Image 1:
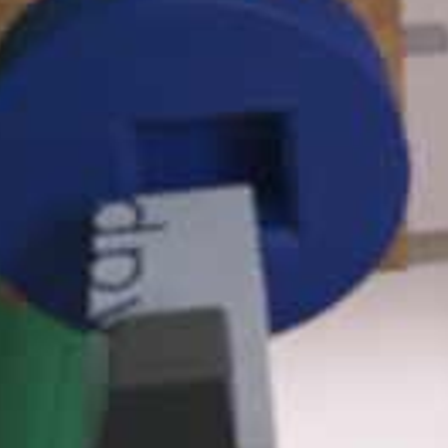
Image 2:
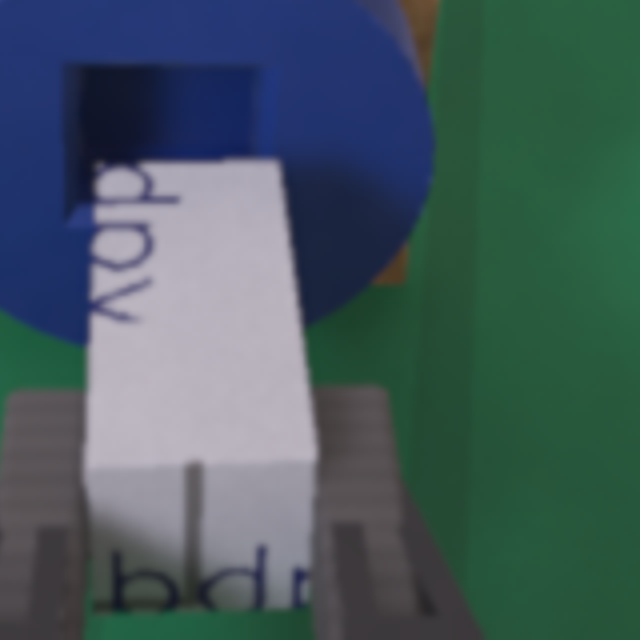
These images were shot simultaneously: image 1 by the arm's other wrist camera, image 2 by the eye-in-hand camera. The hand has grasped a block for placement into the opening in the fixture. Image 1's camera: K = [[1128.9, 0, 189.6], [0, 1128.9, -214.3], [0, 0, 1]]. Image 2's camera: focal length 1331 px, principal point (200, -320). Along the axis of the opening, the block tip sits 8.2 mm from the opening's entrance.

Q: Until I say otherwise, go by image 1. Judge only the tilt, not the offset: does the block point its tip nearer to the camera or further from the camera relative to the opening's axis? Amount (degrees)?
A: Nearer, 1°

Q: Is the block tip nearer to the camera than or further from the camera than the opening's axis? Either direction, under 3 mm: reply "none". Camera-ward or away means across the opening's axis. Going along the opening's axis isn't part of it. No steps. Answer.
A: none

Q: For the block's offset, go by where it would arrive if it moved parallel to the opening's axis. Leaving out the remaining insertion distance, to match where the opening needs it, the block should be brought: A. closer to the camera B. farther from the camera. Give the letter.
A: A

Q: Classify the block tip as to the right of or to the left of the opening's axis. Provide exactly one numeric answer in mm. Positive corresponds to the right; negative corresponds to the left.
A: -3.6

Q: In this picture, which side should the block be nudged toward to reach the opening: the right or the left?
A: It should be nudged toward the right.

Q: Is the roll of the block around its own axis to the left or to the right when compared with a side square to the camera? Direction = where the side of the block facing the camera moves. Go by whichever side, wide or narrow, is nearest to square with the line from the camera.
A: Left

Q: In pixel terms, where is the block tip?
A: (183, 249)

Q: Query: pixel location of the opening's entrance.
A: (209, 186)

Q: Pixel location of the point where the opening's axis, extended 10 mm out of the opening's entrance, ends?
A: (212, 245)

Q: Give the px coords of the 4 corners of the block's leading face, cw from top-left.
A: (98, 201), (249, 185), (264, 295), (120, 310)

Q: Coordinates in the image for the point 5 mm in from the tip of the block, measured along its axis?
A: (183, 282)

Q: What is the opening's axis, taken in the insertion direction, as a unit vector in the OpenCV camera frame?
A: [-0.02, -0.39, 0.92]

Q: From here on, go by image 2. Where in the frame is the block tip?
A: (187, 231)

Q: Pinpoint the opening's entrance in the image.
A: (168, 148)

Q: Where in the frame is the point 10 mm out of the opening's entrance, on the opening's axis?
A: (168, 217)

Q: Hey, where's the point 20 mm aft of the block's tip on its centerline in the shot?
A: (195, 399)

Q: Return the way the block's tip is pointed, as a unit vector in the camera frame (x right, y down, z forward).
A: [-0.04, -0.39, 0.92]

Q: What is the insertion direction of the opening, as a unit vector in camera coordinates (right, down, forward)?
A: [-0.02, -0.39, 0.92]

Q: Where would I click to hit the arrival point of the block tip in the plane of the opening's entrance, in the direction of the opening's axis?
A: (187, 174)

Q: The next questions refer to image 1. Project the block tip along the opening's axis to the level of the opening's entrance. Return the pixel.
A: (182, 201)
